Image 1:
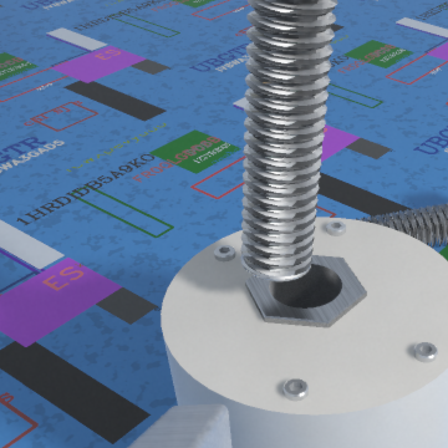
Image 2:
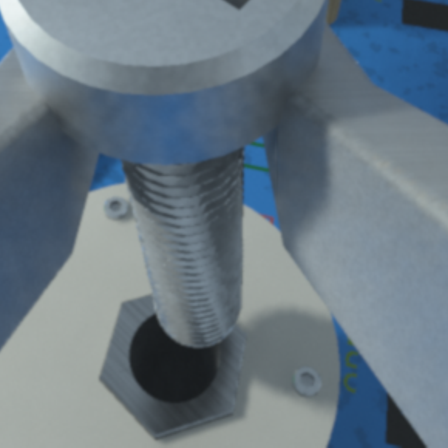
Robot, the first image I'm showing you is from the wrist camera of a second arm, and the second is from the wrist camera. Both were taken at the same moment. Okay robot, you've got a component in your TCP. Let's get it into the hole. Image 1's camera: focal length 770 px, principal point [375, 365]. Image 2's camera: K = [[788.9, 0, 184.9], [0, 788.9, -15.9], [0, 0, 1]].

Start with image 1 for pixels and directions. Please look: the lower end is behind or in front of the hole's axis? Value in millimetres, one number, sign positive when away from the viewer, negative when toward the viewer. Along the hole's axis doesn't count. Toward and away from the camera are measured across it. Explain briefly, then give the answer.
Image 1: lower end at [276, 263], hole at [305, 285]
Image 2: lower end at [198, 303], hole at [174, 354]
Let g be the gap along the axis, d the offset away from image 1's camera, and s the offset to the right in image 1
s ≈ -8.0 mm
In image 1 it looks 6.2 mm out along the axis: 0.79 g + 0.61 d + 0.01 s = 6.2
In image 2 it looks 10.6 mm out along the axis: 0.36 g - 0.8 d - 0.47 s = 10.6
Solving: g = 10.8 mm, d = -3.7 mm
Final answer: -3.7
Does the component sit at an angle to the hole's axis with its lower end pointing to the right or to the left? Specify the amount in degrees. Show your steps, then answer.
Lower end at [276, 263]
50 mm back along its center line: [287, 82]
If it were straight, that would be at [263, 86]
The difference has a component of 24.3 px to the right
At about 4.32 px/mm, that's 24.3 / 4.32 = 5.6 mm
Its back end leans asin(5.6 / 50) = 6° that way, so its lower end points to the left
Final answer: left, 6°
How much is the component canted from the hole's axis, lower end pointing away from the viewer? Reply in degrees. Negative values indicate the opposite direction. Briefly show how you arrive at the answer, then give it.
Lower end at [276, 263]
50 mm back along its center line: [287, 82]
If it were straight, that would be at [263, 86]
The difference has a component of 5.4 px away from the viewer
At about 1.83 px/mm, that's 5.4 / 1.83 = 3.0 mm
Its back end leans asin(3.0 / 50) = 3° that way, so its lower end points toward the viewer
Final answer: -3
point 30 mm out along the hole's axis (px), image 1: [302, 194]
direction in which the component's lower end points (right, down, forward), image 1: [-0.14, 0.77, 0.63]
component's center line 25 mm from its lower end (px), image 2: [194, 263]
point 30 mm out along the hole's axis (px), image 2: [176, 296]
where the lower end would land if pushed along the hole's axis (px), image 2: [196, 323]
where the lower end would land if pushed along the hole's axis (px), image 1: [278, 294]
